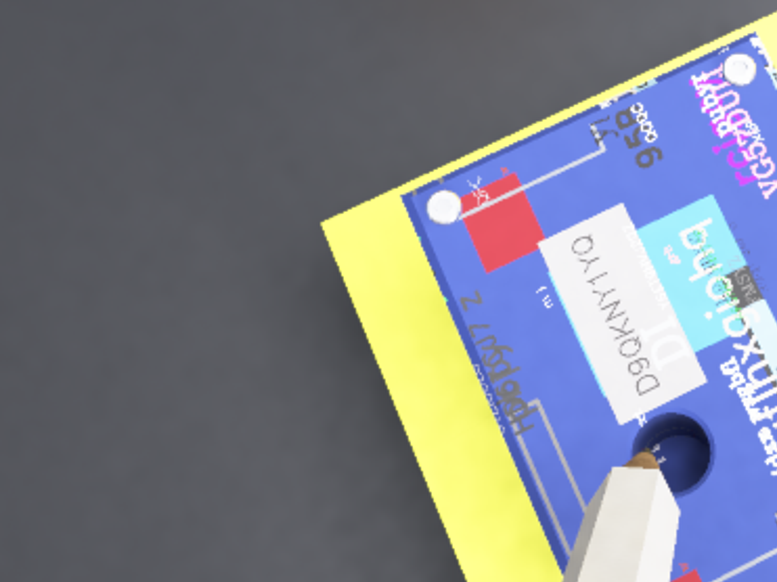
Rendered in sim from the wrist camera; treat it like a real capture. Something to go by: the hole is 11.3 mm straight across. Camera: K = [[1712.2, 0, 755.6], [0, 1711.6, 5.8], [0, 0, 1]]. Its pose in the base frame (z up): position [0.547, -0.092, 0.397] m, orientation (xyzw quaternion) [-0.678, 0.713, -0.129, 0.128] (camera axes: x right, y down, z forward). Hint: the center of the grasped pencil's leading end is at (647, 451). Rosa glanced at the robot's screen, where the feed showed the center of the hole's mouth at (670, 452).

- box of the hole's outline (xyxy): [631, 412, 710, 493]
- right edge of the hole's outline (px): (710, 452)
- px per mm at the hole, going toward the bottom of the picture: 7.2

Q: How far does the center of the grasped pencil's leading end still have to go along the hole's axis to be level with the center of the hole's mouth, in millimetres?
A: Hard to tell when looking along the axis: roughly 8 to 34 mm. A side view would help.
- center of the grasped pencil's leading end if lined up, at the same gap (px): (661, 431)
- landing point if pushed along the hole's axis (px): (658, 470)

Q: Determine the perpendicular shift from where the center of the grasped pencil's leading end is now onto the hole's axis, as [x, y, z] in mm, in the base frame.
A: [2.5, -1.9, 0.0]

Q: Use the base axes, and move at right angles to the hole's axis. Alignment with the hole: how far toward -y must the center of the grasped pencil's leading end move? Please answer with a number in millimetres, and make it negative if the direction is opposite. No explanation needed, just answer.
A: 1.9

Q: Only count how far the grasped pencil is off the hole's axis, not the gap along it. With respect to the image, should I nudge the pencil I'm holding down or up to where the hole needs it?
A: up

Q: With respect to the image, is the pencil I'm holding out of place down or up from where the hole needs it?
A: down

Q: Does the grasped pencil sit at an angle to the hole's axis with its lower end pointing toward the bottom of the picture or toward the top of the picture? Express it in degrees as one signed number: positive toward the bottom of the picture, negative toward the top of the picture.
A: -21

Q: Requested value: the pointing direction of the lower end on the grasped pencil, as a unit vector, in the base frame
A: [0.36, -0.01, -0.93]

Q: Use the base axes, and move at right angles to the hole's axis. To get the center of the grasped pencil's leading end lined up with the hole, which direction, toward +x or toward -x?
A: +x
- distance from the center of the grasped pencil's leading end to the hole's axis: 3.1 mm
